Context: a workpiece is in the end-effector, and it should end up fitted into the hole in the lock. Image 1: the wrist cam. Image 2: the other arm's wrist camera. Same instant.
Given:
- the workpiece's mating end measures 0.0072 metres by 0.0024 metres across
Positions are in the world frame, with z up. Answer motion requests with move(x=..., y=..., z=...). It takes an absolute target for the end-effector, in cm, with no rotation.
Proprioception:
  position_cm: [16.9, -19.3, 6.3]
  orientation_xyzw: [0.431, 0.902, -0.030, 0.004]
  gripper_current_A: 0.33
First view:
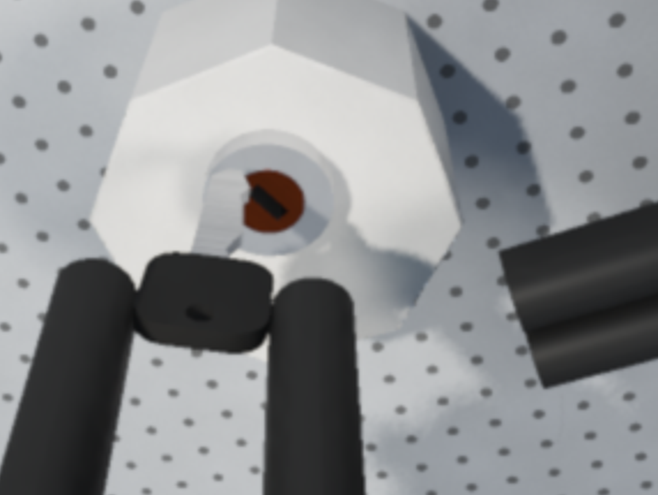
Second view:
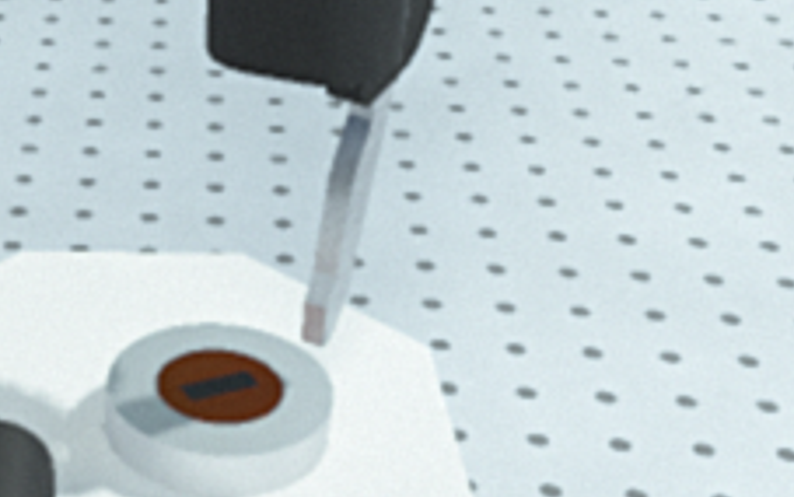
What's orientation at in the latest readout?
[0.431, 0.902, -0.030, 0.004]
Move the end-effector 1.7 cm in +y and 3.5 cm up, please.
move(x=16.9, y=-17.6, z=9.8)
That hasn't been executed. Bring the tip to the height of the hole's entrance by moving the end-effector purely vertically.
move(x=16.9, y=-19.3, z=5.8)
